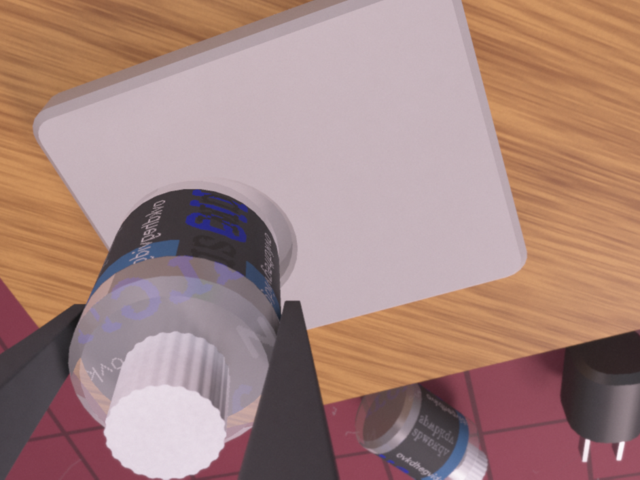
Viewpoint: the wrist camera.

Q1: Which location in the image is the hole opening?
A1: (216, 247)
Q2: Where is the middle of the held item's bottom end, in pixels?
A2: (198, 251)
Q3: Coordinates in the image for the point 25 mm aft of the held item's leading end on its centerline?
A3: (186, 320)
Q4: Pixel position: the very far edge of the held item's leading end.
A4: (184, 309)
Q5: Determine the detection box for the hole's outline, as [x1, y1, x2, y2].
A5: [140, 181, 292, 305]
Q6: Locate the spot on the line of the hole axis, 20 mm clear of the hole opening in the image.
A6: (203, 301)
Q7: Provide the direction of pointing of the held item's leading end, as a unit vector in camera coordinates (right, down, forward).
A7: [-0.07, -0.41, 0.91]
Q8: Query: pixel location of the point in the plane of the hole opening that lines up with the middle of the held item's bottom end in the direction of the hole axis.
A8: (217, 183)
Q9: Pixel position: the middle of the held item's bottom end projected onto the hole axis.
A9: (199, 319)
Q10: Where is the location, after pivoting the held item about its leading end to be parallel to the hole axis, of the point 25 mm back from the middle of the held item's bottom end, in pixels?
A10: (174, 340)
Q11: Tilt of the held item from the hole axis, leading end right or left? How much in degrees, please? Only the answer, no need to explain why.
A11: 2 degrees left
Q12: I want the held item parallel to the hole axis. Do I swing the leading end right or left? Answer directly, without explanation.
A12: Right
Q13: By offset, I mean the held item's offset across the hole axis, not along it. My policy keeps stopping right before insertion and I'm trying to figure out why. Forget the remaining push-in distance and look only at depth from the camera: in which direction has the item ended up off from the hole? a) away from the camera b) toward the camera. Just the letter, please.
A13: b
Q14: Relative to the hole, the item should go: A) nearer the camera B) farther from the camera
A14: B
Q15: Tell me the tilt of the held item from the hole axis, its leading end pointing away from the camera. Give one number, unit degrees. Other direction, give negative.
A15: 10
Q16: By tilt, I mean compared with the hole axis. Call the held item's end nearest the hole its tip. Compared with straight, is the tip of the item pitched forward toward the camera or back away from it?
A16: The tip is pitched back away from the camera.
